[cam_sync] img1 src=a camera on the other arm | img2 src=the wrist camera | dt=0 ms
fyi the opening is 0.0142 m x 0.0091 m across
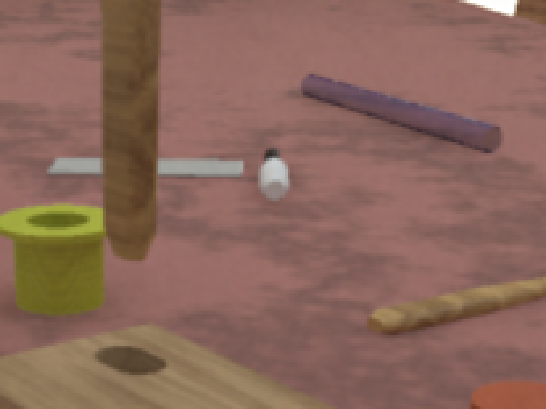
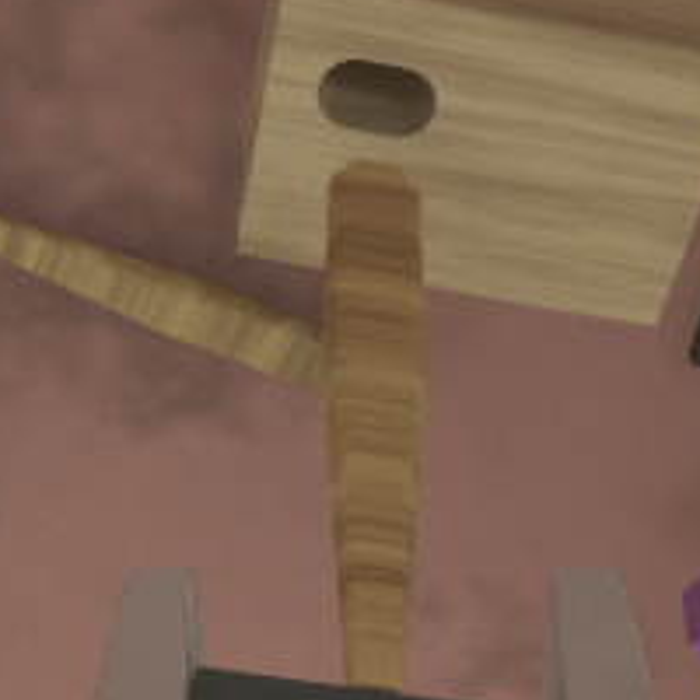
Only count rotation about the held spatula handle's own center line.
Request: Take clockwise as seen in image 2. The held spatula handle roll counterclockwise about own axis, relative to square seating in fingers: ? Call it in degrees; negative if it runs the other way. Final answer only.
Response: -12

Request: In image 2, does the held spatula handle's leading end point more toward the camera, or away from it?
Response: away
